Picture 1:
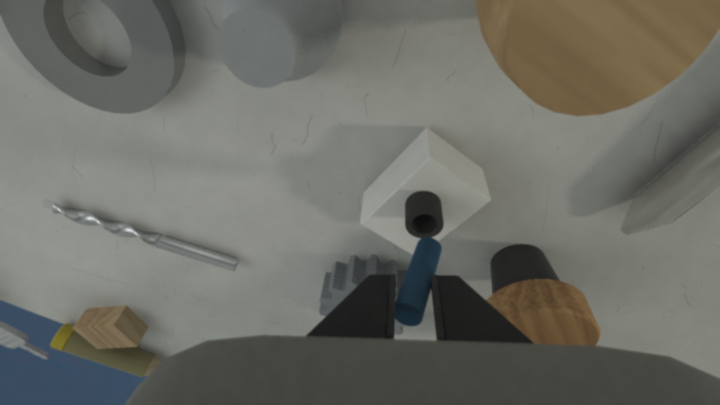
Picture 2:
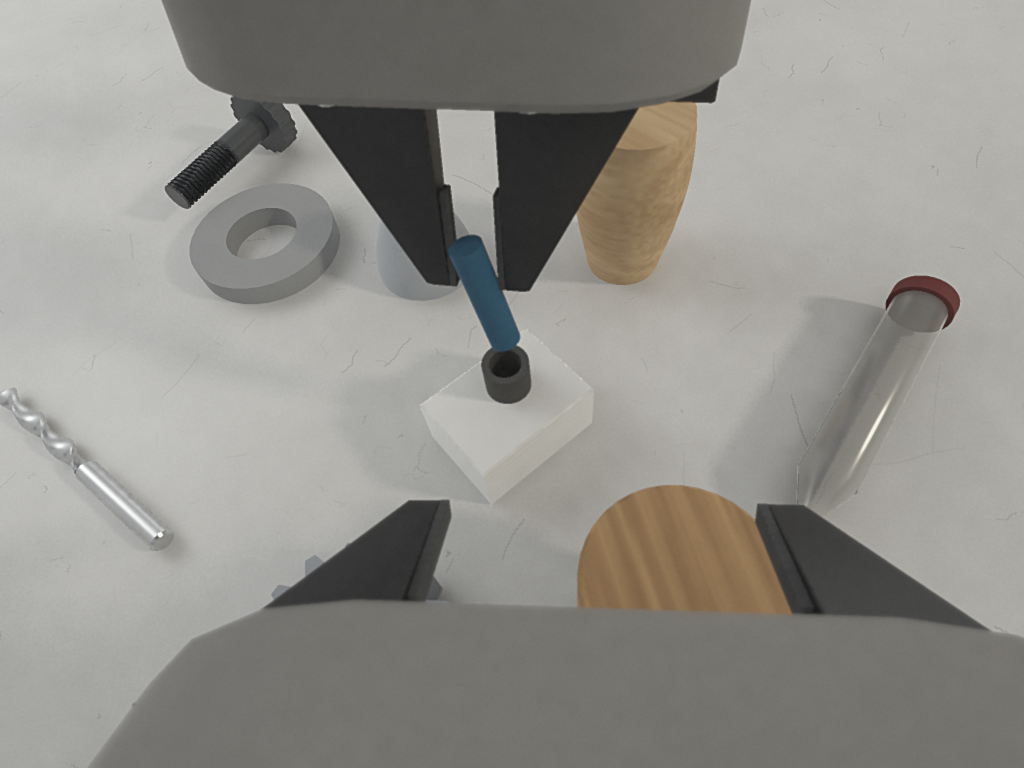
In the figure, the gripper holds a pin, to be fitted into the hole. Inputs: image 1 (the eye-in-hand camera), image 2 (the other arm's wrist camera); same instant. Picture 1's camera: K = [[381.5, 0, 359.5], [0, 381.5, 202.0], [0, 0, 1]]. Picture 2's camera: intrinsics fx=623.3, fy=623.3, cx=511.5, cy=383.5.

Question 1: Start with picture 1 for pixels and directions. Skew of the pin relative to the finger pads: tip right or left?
Right
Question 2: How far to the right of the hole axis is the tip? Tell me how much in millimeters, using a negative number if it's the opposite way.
1
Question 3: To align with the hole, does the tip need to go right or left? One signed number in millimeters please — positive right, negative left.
-1
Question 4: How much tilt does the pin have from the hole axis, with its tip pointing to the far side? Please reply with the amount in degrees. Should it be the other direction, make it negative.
10
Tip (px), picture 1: (429, 247)
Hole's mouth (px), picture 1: (424, 224)
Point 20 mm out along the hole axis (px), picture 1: (427, 267)
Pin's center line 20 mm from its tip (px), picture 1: (416, 287)
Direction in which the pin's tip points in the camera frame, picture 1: [0.34, -0.49, 0.80]
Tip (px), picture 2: (505, 339)
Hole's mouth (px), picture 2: (505, 363)
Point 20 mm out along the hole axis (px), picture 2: (498, 319)
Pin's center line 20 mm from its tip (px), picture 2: (480, 281)
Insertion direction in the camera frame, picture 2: [0.08, 0.52, 0.85]
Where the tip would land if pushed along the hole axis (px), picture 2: (509, 363)
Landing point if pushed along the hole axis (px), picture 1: (427, 224)
